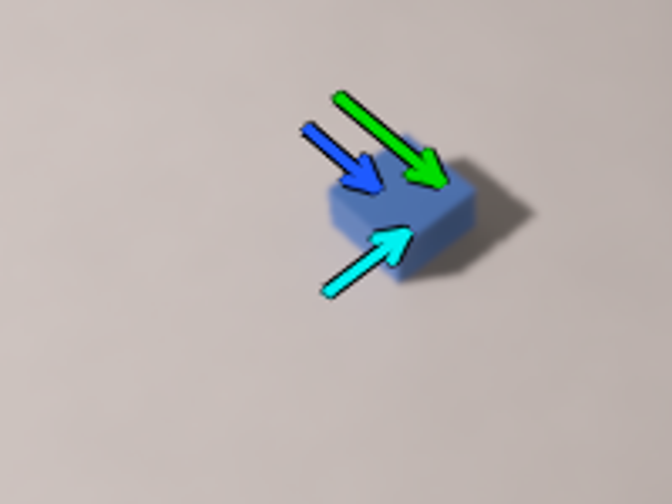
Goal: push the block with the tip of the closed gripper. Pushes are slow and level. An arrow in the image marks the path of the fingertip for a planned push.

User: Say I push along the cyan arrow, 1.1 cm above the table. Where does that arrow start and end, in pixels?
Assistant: From [328, 291] to [405, 233]

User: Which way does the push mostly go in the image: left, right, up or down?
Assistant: right

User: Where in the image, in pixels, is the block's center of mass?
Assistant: [402, 207]

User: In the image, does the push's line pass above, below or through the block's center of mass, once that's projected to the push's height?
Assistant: Below it

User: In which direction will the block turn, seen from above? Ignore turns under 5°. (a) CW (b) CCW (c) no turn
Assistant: b
